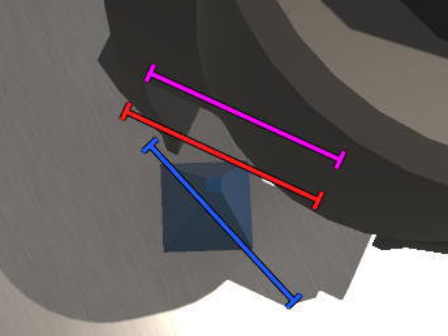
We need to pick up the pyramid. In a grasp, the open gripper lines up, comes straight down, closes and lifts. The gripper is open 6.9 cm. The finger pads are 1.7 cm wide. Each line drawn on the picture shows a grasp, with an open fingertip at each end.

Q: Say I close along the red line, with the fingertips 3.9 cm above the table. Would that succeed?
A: No.
